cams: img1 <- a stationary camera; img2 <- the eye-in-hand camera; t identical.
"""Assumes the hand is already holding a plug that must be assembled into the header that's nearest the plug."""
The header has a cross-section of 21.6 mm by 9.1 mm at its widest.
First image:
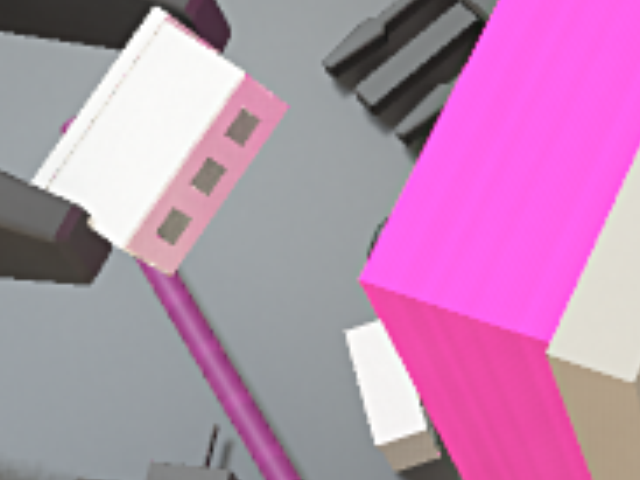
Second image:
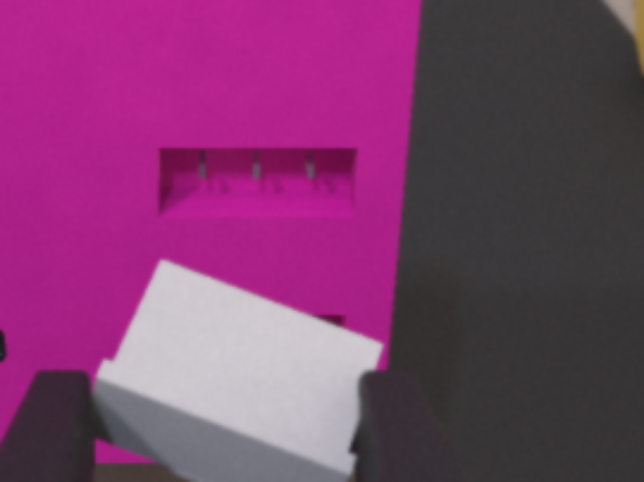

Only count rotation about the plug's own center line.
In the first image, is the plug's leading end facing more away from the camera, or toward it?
Toward
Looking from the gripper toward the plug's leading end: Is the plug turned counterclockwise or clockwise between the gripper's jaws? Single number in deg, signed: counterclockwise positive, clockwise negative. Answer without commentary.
-12
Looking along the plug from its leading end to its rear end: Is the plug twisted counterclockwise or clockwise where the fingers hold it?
Counterclockwise
